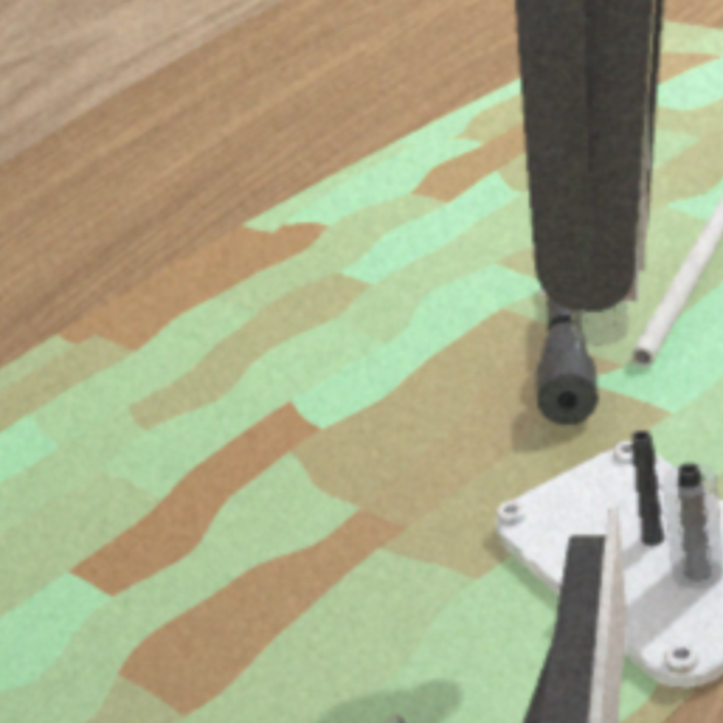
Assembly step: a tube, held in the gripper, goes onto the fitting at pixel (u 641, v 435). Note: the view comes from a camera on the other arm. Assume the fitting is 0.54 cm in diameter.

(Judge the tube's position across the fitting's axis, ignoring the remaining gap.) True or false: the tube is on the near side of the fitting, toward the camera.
False

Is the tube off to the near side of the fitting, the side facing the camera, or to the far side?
far

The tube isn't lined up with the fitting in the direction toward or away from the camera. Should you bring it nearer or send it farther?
Nearer

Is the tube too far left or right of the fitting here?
left

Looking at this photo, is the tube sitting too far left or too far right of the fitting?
It's sitting too far left.
